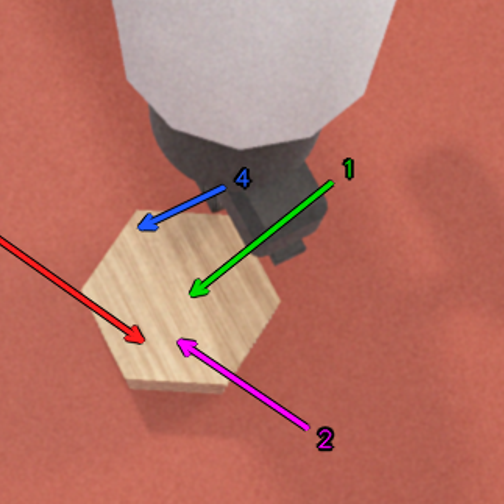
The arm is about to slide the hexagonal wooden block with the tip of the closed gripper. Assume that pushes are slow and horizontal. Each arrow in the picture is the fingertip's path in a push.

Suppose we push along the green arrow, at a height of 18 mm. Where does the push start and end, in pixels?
From [330, 183] to [192, 294]

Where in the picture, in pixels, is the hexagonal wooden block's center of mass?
[180, 304]

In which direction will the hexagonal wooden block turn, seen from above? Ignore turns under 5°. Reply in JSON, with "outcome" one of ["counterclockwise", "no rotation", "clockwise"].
{"outcome": "no rotation"}
